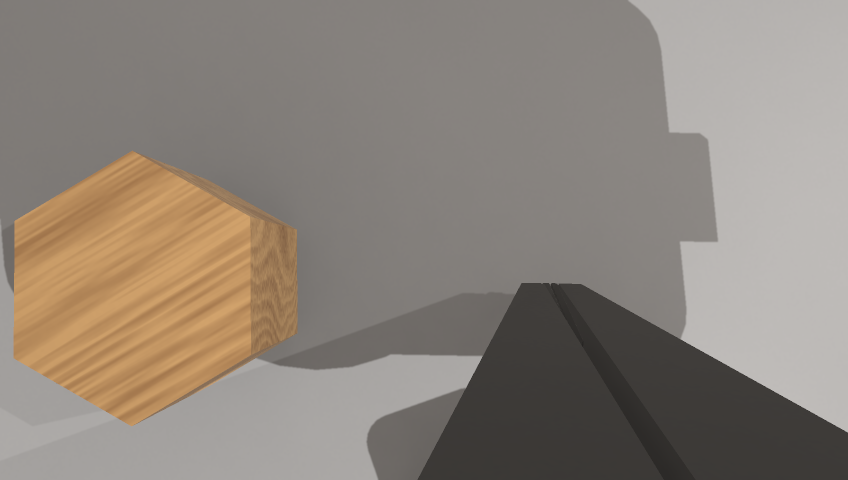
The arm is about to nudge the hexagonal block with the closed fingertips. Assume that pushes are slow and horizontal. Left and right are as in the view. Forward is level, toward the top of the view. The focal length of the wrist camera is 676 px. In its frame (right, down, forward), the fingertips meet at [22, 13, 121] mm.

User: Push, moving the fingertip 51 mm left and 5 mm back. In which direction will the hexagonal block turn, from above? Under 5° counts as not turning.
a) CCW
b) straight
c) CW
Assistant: c
